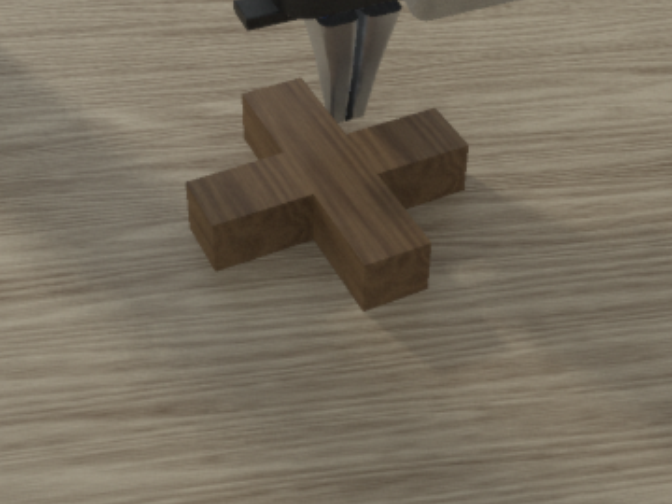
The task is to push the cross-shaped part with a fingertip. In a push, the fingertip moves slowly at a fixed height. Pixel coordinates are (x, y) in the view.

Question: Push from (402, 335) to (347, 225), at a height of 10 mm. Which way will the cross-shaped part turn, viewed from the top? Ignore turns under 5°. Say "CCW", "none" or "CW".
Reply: none
